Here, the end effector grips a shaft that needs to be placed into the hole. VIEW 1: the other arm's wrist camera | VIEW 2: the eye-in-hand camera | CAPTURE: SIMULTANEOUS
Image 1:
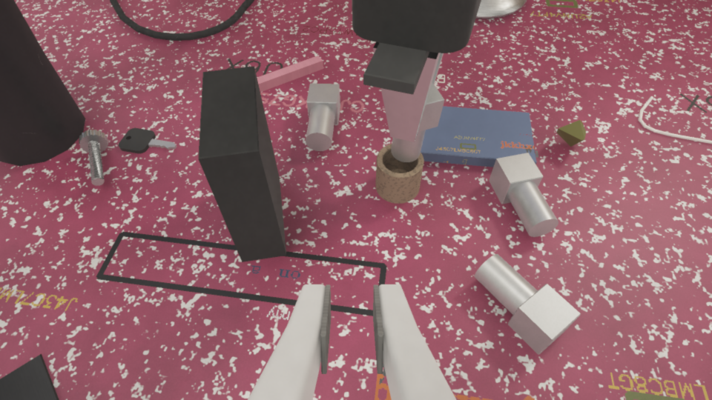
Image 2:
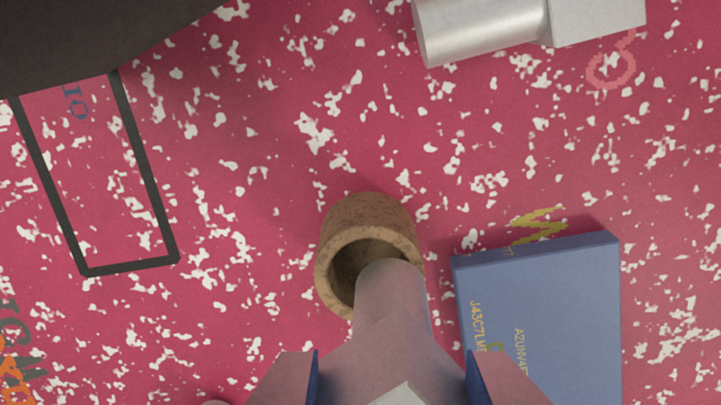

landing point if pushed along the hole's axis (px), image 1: (405, 153)
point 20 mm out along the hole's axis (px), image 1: (402, 138)
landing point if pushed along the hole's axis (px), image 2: (389, 283)
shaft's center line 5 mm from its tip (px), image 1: (406, 146)
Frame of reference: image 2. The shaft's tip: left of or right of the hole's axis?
right
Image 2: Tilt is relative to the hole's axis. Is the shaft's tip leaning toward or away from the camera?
It's leaning toward the camera.
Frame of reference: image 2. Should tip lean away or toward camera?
away
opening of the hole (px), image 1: (400, 159)
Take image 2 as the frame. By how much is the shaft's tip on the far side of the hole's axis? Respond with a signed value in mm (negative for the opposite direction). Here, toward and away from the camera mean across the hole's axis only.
2.5
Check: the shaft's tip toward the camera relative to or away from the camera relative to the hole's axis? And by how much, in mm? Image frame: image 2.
2.5 mm away
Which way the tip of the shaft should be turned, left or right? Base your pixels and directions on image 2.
It should be turned to the left.
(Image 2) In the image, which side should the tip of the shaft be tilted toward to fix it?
Left
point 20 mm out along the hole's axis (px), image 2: (370, 316)
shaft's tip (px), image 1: (405, 150)
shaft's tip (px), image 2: (390, 288)
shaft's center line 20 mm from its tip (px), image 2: (391, 334)
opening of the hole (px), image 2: (369, 277)
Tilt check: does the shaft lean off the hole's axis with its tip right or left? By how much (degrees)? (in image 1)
3° left
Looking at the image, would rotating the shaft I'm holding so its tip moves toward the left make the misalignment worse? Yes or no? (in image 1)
Yes
